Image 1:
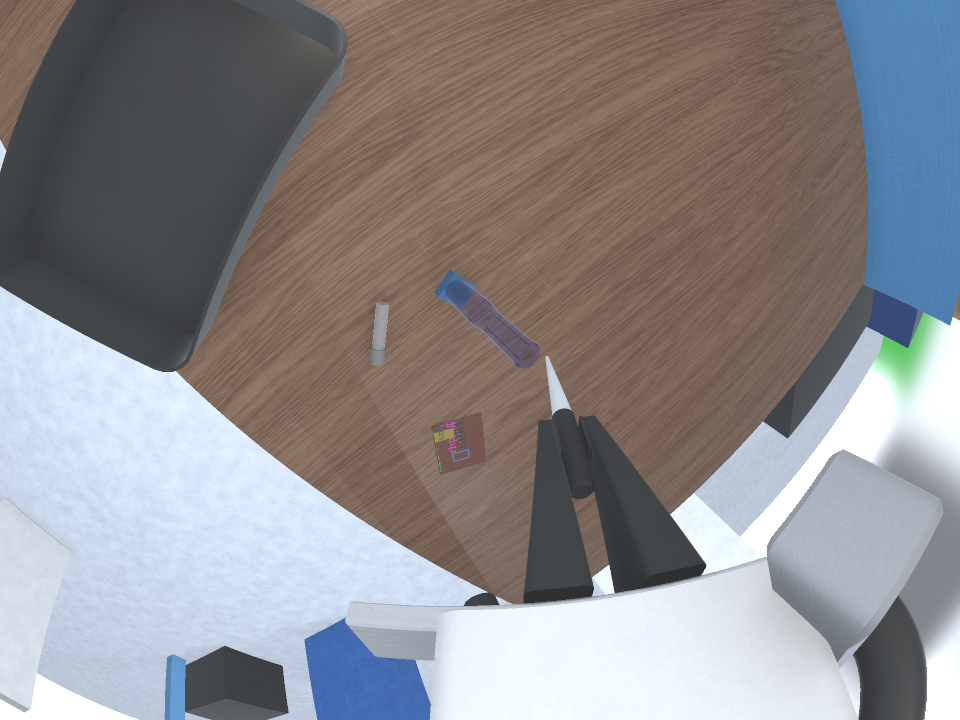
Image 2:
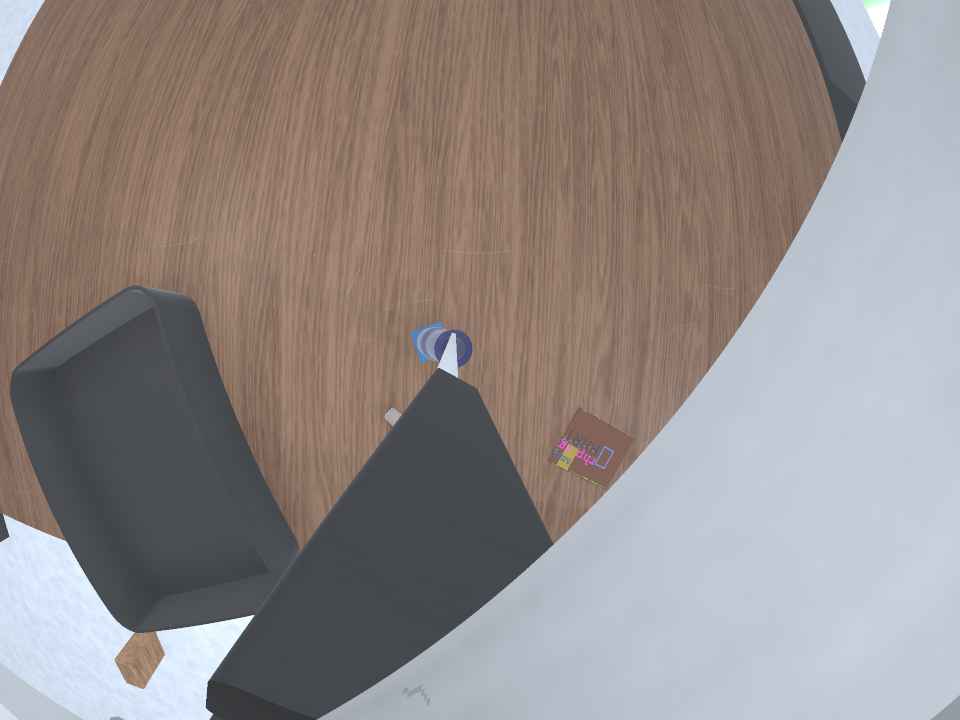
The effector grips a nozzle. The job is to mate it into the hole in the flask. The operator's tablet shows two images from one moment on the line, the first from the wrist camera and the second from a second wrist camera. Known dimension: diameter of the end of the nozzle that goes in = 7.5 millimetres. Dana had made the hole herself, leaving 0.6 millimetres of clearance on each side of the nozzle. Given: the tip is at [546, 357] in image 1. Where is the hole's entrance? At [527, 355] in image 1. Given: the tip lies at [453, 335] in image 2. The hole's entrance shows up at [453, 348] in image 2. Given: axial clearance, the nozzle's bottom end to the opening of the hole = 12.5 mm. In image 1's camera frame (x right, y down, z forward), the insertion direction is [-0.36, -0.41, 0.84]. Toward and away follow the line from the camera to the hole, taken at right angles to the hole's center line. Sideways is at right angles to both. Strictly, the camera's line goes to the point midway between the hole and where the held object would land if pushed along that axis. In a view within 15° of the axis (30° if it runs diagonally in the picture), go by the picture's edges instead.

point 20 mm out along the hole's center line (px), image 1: [548, 374]
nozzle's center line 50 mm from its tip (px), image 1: [565, 427]
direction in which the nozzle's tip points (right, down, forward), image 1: [0.01, -0.48, 0.88]
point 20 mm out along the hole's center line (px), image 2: [462, 351]
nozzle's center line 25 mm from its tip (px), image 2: [448, 365]
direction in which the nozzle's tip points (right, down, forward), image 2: [0.00, -0.37, 0.93]
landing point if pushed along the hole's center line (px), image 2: [448, 334]
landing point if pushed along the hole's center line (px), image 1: [534, 346]
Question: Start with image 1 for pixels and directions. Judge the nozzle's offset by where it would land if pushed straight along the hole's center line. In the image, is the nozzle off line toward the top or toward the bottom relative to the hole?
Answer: Toward the top
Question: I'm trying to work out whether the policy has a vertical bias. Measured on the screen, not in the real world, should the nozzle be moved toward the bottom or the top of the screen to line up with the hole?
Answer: Bottom
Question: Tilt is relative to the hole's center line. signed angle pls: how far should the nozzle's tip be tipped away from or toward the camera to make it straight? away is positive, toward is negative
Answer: -14°
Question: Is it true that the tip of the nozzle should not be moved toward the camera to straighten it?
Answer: No
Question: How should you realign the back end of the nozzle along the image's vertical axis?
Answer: Tilt it up
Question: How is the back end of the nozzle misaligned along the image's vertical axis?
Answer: Tilted down
